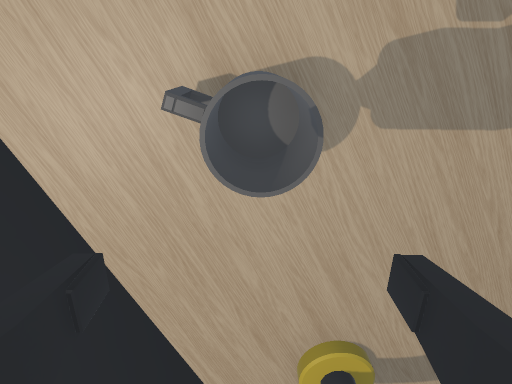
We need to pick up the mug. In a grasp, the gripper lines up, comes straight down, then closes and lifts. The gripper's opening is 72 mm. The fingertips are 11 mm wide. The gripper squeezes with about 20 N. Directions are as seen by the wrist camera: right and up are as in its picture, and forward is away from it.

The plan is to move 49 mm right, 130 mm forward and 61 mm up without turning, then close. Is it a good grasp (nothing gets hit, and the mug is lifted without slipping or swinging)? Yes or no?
Yes

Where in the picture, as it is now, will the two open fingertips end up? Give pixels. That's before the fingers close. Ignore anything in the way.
[272, 129] and [381, 130]

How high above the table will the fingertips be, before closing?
74 mm

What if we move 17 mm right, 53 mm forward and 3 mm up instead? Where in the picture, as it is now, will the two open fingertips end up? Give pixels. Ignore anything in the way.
[207, 232] and [377, 233]

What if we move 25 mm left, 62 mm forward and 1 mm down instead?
[114, 239] and [275, 240]

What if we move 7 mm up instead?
[106, 244] and [389, 245]

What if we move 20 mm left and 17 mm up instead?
[29, 203] and [313, 205]

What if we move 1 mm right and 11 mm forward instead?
[128, 260] and [377, 261]

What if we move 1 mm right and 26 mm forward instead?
[145, 251] and [358, 252]

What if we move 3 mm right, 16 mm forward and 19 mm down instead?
[142, 320] and [378, 320]
